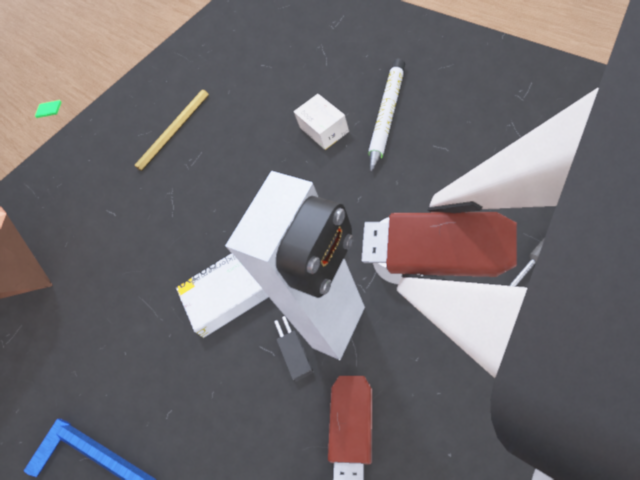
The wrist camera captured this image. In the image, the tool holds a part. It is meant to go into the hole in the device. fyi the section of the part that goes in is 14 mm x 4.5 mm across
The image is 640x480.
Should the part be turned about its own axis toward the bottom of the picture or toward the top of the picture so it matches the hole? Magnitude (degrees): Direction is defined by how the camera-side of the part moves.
Up, 13.8 deg
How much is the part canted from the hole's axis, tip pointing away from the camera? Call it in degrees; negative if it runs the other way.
-3.0
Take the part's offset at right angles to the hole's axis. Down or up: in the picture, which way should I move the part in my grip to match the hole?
down
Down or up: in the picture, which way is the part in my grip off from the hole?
up
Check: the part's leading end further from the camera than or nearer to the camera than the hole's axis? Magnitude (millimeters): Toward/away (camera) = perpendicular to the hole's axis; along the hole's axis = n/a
Further, 2 mm
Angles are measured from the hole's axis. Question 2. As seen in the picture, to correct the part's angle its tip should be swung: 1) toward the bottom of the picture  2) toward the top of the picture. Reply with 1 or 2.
2
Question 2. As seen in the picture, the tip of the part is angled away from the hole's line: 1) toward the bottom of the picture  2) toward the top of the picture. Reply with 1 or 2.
1
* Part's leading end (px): (364, 243)
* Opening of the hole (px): (332, 247)
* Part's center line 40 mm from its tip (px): (483, 244)
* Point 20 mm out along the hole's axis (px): (383, 264)
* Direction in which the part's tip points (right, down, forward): [-0.95, -0.01, 0.32]
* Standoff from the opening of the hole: 10 mm
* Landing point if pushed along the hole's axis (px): (338, 234)
